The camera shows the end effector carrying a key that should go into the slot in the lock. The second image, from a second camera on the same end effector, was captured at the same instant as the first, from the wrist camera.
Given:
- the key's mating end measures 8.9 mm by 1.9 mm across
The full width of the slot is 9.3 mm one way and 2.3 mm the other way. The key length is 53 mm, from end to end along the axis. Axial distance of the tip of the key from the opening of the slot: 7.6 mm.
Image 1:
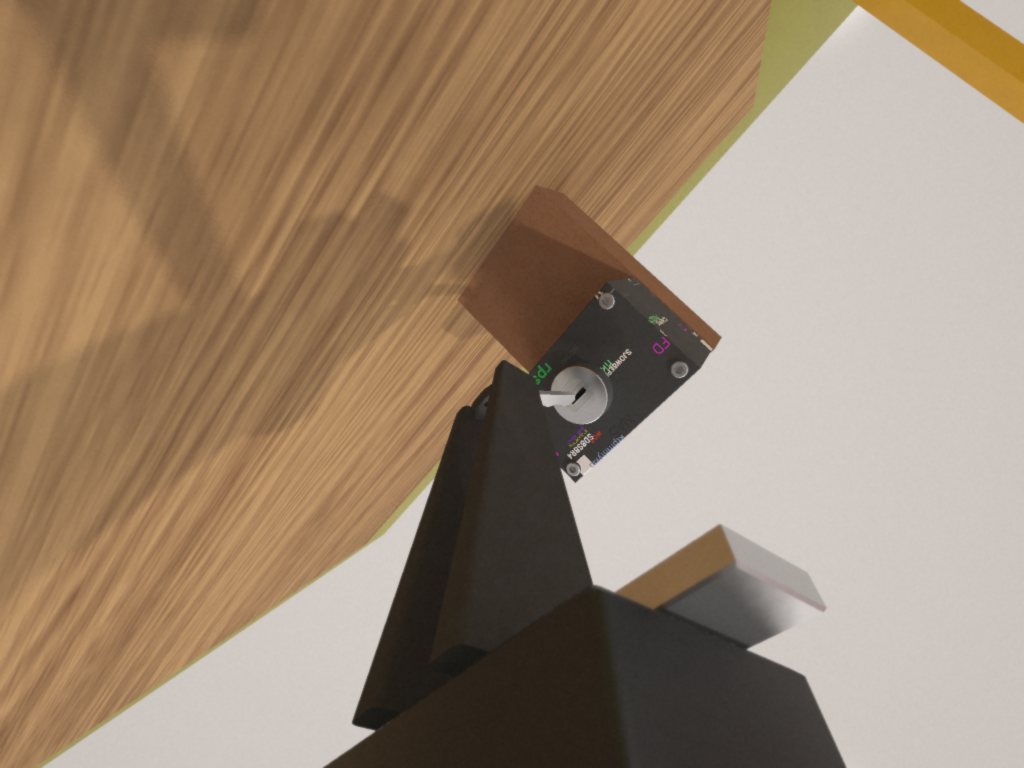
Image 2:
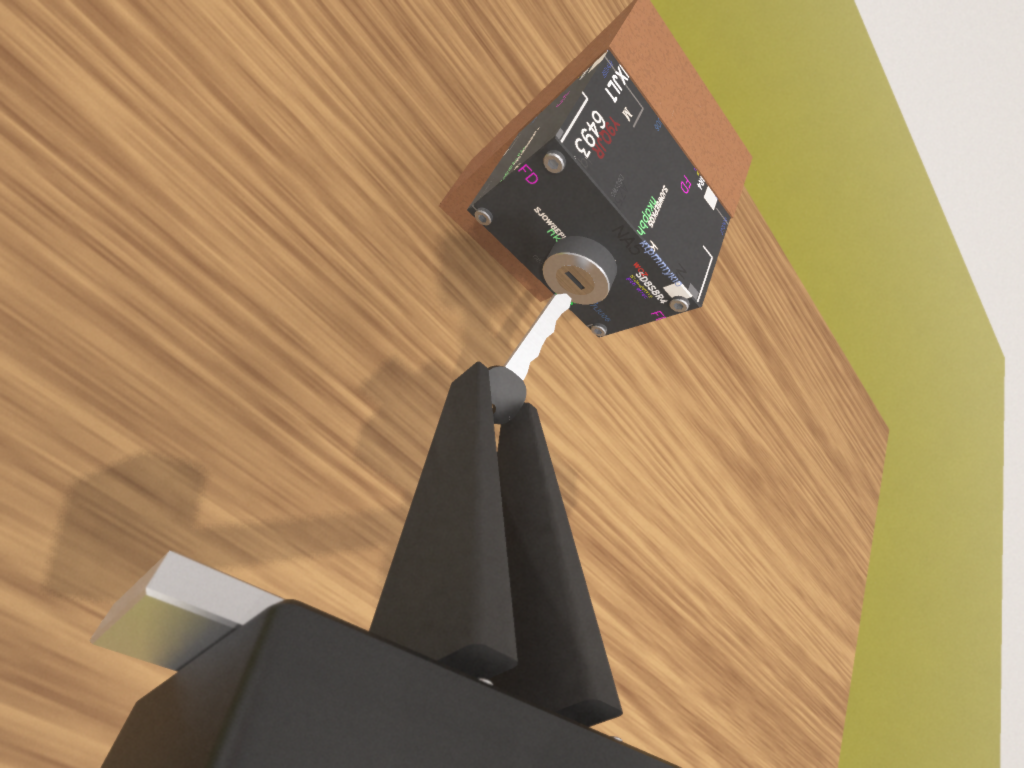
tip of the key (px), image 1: [571, 400]
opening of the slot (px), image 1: [577, 395]
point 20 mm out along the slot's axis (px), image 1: [560, 408]
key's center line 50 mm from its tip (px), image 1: [485, 399]
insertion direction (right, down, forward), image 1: [0.45, -0.23, 0.86]
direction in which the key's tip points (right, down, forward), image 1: [0.67, 0.02, 0.74]
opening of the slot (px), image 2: [575, 280]
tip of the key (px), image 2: [567, 296]
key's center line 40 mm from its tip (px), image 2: [504, 387]
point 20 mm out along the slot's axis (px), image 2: [555, 321]
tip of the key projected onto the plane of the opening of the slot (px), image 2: [575, 280]
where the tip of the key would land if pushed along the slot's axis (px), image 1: [577, 395]
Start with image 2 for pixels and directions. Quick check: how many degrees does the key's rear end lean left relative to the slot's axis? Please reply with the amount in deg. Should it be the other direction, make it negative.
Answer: 9
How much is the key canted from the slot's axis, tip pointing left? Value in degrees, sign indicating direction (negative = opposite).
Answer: -9
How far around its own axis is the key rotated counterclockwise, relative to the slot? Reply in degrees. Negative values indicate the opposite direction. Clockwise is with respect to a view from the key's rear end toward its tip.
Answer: -2
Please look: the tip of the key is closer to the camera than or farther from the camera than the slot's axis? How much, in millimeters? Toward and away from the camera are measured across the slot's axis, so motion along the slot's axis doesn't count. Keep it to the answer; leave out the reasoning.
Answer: farther, 0.1 mm
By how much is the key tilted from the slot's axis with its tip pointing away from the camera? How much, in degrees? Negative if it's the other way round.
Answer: -19
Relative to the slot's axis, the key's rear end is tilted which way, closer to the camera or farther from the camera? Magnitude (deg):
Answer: farther, 19 deg
